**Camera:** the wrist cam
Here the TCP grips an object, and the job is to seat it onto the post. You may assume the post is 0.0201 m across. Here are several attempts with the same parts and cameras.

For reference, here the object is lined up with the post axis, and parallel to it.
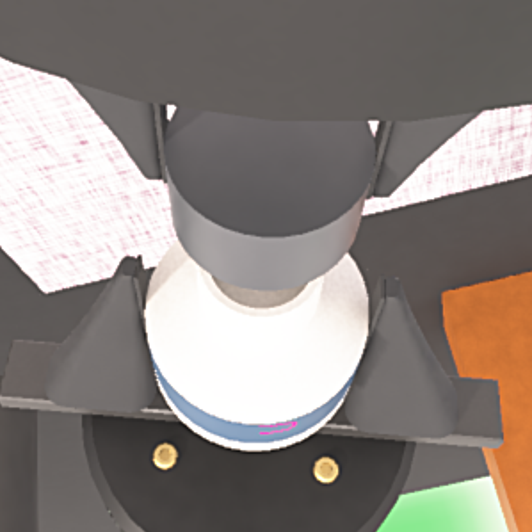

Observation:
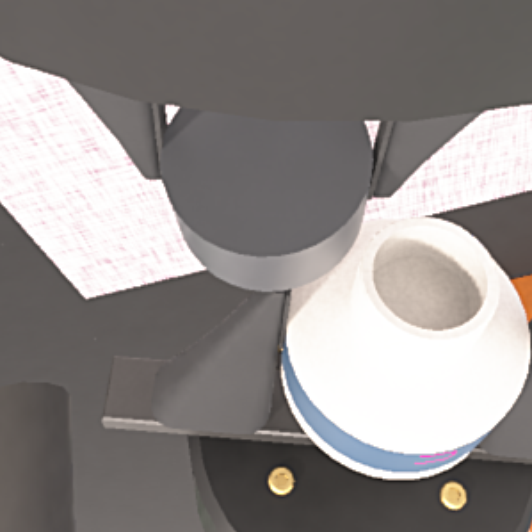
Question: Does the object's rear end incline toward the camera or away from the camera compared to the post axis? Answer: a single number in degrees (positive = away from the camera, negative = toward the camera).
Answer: -10

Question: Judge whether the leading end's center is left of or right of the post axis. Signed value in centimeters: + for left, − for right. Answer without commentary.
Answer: 2.43

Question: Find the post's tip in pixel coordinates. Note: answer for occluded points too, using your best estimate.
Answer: [429, 276]

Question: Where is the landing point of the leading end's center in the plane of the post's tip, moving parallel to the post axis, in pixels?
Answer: [267, 227]

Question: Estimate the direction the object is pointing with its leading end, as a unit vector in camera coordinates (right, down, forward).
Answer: [0.06, 0.44, 0.90]

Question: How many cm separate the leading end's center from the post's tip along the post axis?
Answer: 0.78 cm

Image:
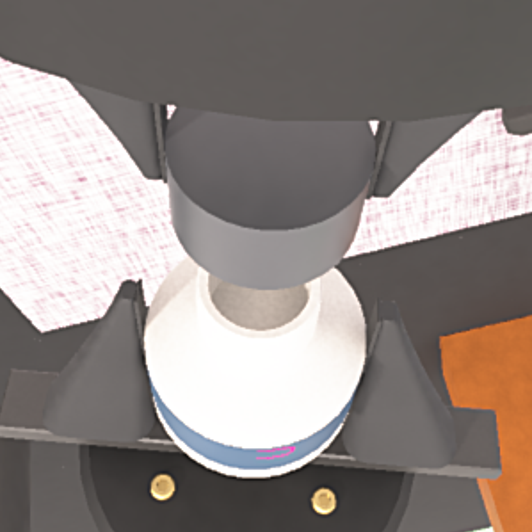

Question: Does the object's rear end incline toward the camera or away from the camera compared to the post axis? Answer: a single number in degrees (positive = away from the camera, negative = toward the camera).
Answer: 0

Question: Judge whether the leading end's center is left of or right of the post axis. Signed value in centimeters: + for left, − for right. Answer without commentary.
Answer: 0.01

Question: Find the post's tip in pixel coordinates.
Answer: [259, 282]

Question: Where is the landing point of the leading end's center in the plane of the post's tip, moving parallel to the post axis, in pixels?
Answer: [259, 278]

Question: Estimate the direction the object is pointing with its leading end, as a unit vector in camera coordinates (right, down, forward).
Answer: [-0.03, 0.61, 0.79]

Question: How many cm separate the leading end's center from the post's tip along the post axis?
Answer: 2.06 cm

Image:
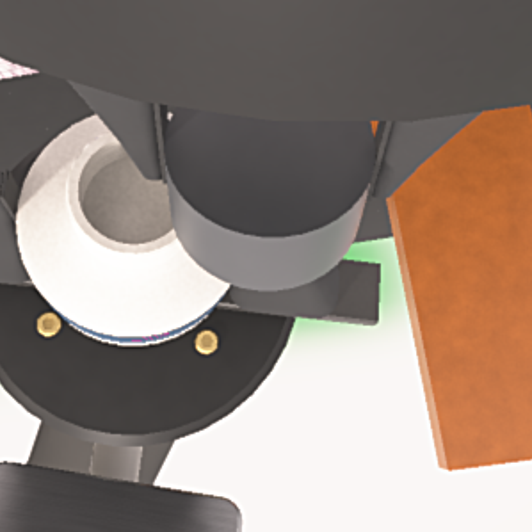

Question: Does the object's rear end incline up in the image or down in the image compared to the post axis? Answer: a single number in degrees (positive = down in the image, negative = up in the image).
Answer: -17

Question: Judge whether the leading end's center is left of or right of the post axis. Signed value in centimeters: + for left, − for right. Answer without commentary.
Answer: -1.83

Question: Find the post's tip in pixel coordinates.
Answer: [134, 189]

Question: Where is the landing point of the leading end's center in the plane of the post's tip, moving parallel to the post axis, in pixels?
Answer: [257, 217]

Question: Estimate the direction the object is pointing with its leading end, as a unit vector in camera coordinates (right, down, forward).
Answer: [-0.02, 0.57, 0.82]

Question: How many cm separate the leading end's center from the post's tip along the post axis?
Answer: 0.79 cm
